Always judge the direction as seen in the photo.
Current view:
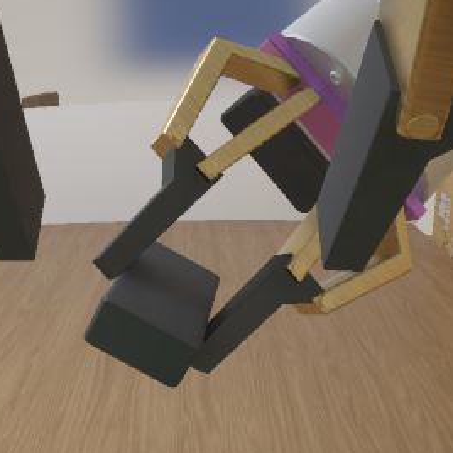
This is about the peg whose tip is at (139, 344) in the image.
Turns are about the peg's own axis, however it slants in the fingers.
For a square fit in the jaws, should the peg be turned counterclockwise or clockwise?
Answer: clockwise
